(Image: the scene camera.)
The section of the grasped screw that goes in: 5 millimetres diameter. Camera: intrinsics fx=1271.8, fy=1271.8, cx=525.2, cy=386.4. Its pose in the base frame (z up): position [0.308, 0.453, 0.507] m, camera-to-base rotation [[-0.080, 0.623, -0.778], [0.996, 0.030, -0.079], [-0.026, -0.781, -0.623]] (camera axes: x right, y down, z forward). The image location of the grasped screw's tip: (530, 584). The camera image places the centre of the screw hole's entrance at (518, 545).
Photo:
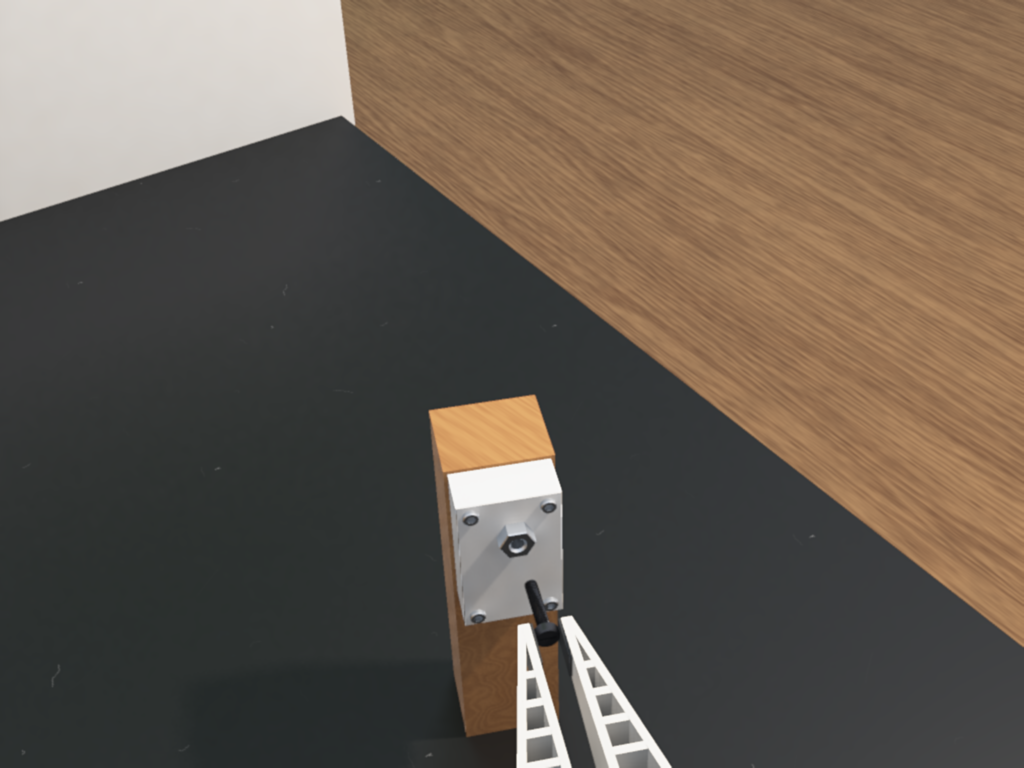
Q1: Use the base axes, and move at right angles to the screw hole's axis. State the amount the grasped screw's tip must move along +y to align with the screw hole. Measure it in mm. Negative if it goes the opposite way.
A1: 0.0
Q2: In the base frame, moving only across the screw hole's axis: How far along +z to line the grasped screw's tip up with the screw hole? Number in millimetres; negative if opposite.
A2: -3.9
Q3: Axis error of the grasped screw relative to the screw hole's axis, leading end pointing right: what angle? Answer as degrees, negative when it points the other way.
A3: -1.4
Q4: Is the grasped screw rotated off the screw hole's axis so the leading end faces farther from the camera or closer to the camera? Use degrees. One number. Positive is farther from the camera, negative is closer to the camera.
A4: 0.8
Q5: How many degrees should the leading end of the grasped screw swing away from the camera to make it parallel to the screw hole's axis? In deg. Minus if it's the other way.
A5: -0.8
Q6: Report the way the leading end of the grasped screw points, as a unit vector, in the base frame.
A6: [-0.95, -0.30, -0.02]
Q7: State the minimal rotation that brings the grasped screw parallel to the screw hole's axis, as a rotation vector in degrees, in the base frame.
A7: [0, 1, -1]
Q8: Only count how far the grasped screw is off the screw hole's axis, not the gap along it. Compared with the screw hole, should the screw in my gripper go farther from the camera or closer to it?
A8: It should go farther from the camera.
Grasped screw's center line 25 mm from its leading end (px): (546, 633)
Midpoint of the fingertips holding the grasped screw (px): (545, 630)
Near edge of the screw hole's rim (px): (516, 541)
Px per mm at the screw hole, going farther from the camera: 1.8
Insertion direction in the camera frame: [-0.20, -0.61, 0.77]
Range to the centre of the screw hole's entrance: 49.9 cm
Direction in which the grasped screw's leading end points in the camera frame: [-0.22, -0.59, 0.78]
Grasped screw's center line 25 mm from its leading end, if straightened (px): (544, 634)
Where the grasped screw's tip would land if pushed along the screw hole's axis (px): (517, 538)
